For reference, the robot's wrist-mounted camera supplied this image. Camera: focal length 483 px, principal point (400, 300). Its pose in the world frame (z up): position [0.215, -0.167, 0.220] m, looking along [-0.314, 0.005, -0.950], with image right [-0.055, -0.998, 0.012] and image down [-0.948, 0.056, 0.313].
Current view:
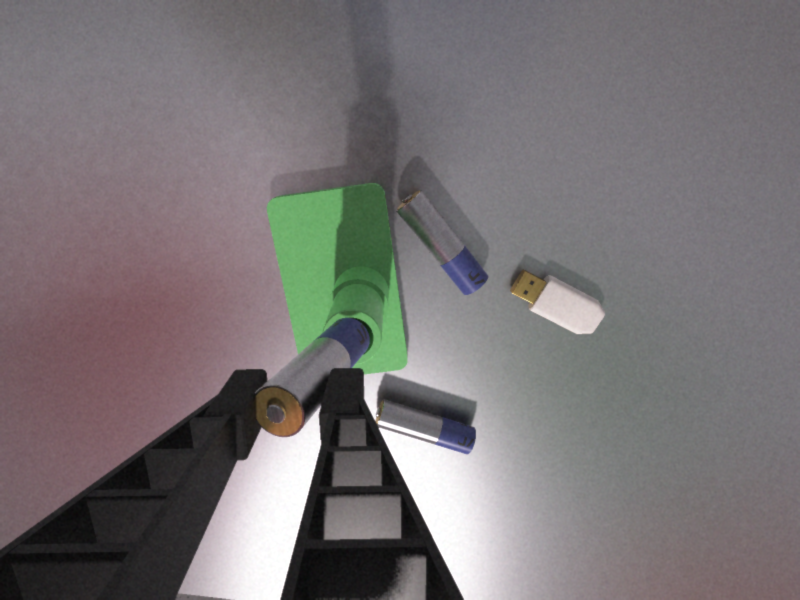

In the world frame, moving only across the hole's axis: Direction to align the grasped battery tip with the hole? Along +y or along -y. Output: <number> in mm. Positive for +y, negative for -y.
0

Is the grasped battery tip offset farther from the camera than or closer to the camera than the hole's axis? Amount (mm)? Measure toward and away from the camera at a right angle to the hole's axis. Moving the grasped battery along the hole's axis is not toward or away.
4 mm closer

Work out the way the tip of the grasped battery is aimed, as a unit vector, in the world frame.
[-0.03, -0.26, -0.96]

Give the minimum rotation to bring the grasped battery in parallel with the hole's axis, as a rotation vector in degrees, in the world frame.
[15, -2, 0]

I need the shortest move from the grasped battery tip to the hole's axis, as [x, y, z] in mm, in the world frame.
[-4.0, 0.4, 0.0]

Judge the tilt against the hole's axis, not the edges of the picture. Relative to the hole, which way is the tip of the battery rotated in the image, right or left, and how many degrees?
Right, 15 degrees

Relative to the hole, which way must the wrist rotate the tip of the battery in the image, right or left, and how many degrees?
Left, 15 degrees
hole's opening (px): (351, 337)
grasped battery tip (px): (349, 337)
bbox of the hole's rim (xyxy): [330, 317, 373, 357]
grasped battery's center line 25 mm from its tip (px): (319, 368)
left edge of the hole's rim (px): (330, 333)
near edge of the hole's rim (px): (356, 318)
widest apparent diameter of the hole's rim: 43 px
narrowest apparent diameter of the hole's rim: 40 px
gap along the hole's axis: 9 mm
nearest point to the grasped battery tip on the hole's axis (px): (349, 348)
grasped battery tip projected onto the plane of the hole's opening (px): (351, 327)
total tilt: 15 degrees
